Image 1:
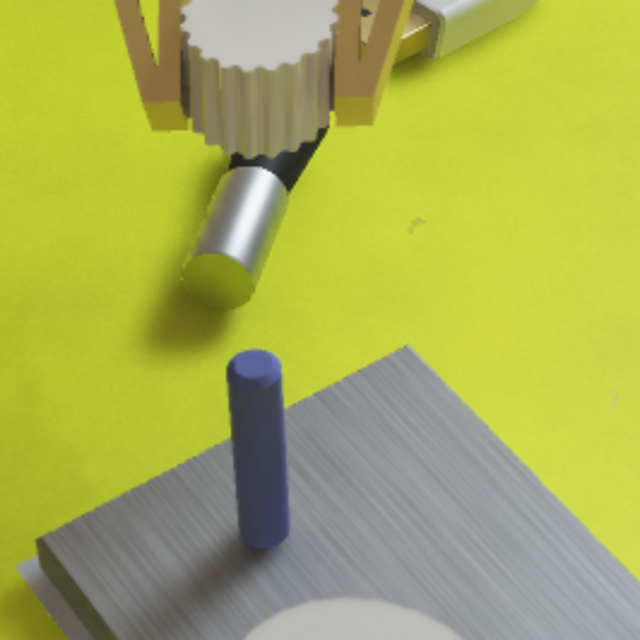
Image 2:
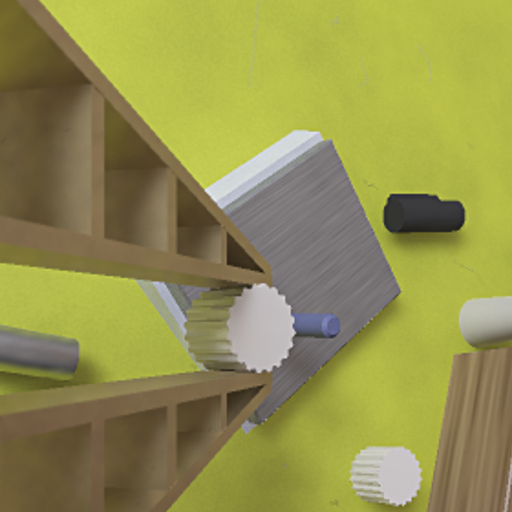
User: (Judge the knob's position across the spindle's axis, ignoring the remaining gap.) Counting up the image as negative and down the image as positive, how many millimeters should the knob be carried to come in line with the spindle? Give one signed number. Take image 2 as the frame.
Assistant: -1.6 mm

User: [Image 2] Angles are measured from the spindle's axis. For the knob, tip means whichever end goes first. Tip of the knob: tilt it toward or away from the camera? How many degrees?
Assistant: Away, 5°

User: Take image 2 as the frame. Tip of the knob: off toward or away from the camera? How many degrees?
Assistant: Toward, 5°

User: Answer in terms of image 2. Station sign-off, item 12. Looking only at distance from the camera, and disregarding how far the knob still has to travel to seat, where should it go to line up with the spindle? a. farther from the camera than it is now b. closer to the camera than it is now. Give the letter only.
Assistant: a

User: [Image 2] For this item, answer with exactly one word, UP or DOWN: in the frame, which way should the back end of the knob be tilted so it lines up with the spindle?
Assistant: DOWN

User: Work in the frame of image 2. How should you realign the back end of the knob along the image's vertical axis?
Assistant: Tilt it down

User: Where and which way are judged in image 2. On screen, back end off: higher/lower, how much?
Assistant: Higher, 2°
